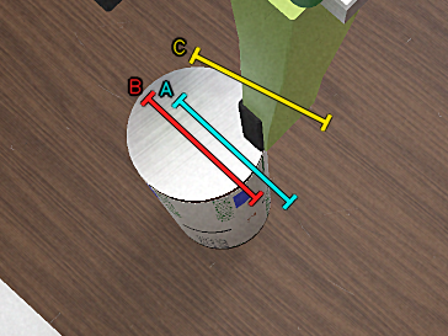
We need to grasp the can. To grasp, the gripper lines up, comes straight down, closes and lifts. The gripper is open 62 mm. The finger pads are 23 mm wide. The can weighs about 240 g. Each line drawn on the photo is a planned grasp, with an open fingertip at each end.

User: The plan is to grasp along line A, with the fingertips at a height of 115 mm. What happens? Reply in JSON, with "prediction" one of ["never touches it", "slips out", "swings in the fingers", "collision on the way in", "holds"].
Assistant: {"prediction": "collision on the way in"}
